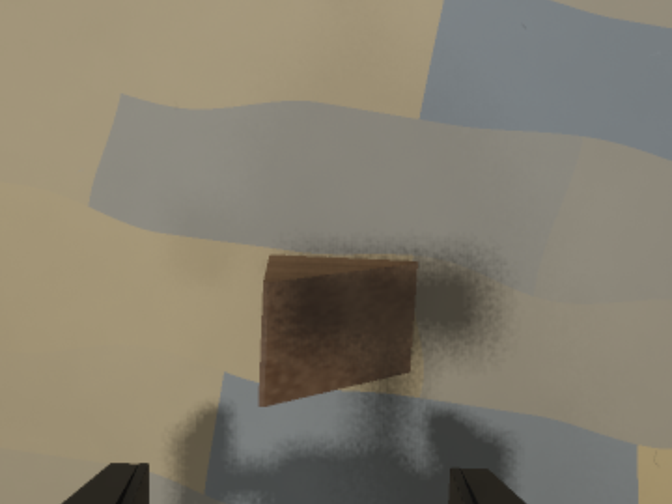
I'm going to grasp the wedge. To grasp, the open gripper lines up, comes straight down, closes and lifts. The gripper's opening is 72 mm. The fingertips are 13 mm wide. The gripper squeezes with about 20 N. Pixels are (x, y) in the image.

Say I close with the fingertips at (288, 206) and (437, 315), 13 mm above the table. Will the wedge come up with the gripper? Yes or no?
No
